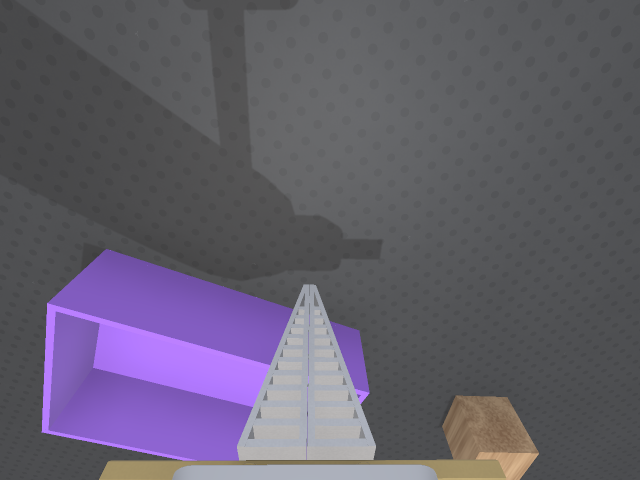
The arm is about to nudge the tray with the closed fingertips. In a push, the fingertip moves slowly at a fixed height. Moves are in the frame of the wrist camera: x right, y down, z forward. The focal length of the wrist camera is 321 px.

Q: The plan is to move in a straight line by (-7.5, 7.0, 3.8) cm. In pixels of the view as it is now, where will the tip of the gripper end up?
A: (203, 385)

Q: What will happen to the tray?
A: It slides along with almost no turn.

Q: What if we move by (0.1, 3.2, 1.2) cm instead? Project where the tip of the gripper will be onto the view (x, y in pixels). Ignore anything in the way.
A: (311, 343)
